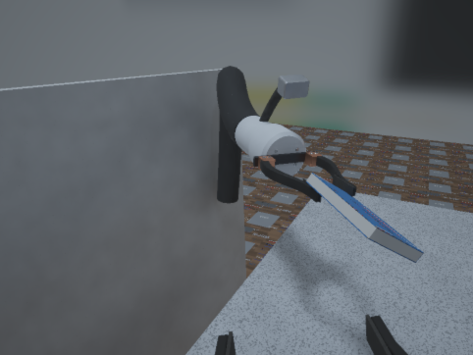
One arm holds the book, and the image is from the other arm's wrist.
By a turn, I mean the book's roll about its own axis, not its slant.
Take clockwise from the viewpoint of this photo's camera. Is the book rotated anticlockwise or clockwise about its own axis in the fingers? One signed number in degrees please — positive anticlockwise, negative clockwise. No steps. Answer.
-31
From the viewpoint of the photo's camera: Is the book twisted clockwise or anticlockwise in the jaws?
Clockwise
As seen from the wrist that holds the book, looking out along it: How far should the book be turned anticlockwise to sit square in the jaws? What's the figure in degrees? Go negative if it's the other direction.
-31
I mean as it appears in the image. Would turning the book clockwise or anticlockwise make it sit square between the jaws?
Anticlockwise
